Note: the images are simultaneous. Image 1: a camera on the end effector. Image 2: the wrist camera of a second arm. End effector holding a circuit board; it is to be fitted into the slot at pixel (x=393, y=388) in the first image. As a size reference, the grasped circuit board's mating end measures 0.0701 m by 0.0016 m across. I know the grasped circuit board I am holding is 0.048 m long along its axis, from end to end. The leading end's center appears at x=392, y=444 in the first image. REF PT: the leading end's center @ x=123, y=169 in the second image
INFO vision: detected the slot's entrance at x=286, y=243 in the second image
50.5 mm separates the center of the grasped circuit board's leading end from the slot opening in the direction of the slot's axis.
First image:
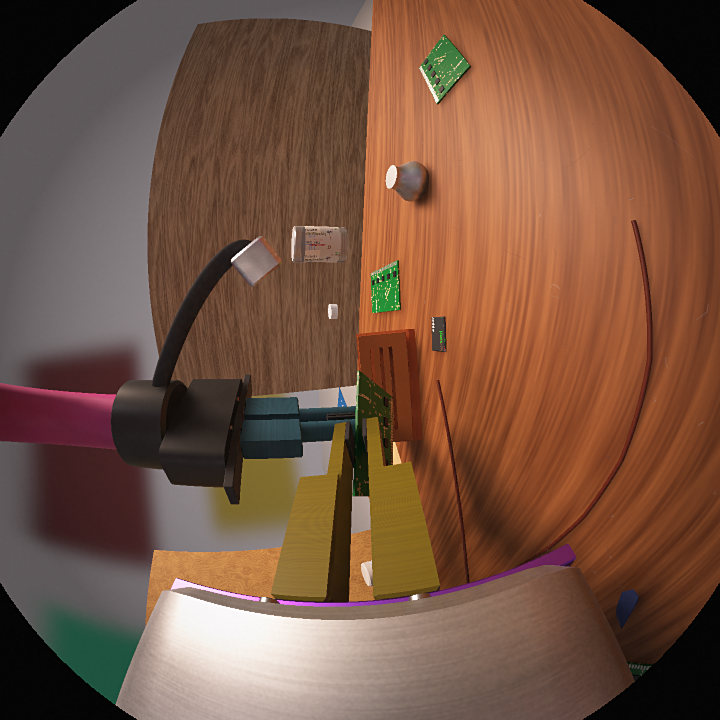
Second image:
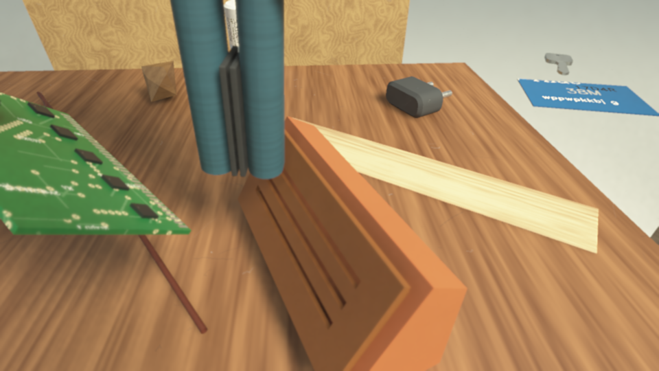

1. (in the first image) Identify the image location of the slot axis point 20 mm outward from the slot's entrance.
x=391, y=392

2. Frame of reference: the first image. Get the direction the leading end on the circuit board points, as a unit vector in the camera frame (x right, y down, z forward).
[0.50, 0.43, 0.75]

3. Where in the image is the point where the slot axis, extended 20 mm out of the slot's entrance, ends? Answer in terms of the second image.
x=233, y=238

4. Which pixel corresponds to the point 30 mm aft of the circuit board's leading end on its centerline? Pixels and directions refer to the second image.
x=26, y=149

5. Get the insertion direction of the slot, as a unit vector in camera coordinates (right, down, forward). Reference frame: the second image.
[0.77, 0.18, 0.61]

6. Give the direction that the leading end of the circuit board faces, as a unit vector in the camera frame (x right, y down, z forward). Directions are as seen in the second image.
[0.30, 0.13, 0.94]

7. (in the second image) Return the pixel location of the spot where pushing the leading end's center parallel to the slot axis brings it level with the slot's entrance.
x=257, y=194

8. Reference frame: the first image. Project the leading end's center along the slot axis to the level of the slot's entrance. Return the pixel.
x=397, y=425

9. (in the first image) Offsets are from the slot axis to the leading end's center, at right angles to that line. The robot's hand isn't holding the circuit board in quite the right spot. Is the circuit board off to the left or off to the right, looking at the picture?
It's off to the right.

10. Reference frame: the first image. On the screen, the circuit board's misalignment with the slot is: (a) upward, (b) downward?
(b) downward

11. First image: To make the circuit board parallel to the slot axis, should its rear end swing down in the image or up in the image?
Down

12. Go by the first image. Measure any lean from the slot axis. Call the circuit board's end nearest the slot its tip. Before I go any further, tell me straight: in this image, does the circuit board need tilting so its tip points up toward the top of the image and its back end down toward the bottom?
Yes

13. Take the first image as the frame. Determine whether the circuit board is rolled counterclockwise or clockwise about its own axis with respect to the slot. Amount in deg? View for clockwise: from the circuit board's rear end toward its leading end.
Counterclockwise, 4.5°

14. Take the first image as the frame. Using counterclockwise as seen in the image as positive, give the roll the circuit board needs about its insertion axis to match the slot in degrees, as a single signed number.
-4.5

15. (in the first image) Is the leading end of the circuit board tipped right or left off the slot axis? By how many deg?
Right, 19.2°

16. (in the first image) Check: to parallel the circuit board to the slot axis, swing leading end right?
No

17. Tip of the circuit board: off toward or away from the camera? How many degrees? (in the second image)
Away, 33.6°

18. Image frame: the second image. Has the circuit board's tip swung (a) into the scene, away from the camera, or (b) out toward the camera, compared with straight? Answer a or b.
a

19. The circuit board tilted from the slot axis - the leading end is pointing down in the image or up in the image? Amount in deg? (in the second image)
Up, 1.2°

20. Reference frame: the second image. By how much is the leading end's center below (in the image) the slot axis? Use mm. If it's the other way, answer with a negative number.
-17.0

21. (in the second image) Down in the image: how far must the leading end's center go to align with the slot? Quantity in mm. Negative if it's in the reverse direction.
17.0
